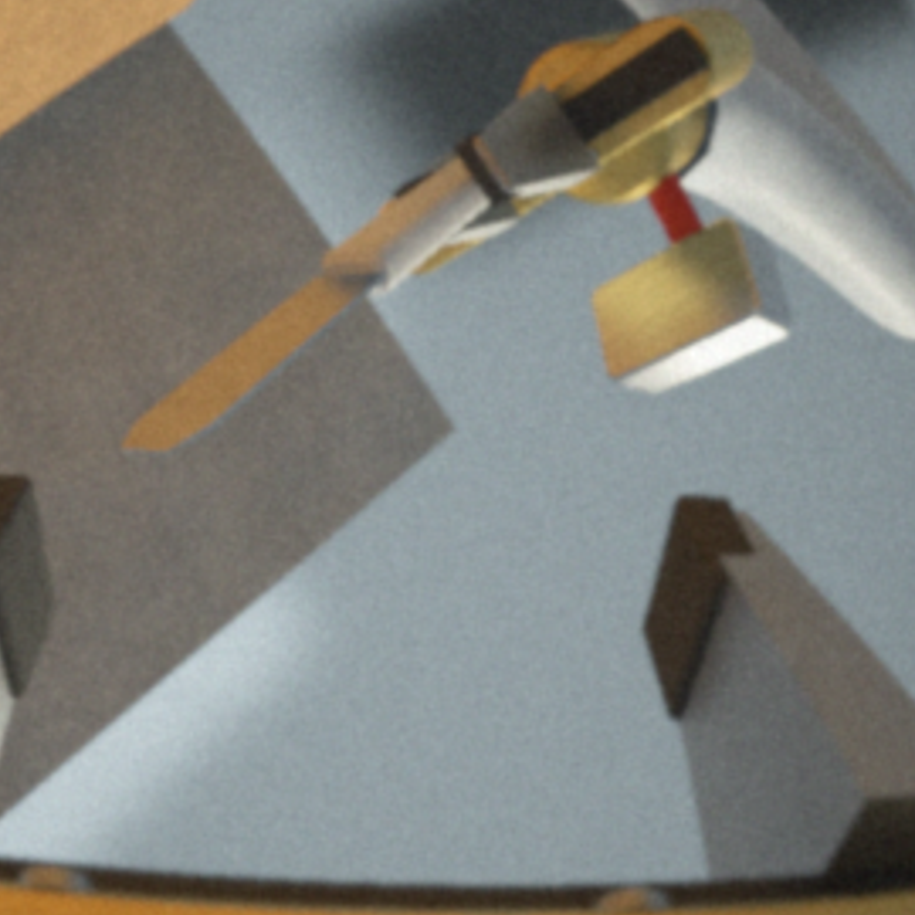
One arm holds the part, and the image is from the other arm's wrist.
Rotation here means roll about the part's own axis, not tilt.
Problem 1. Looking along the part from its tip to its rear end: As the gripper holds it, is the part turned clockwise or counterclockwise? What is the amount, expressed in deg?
26° clockwise

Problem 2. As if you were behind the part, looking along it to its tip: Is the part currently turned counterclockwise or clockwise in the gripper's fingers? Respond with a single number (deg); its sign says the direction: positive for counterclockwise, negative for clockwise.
26

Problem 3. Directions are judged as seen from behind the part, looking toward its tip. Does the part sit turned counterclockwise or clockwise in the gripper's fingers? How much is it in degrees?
26° counterclockwise

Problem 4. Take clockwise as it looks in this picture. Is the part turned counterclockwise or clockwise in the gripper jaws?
clockwise
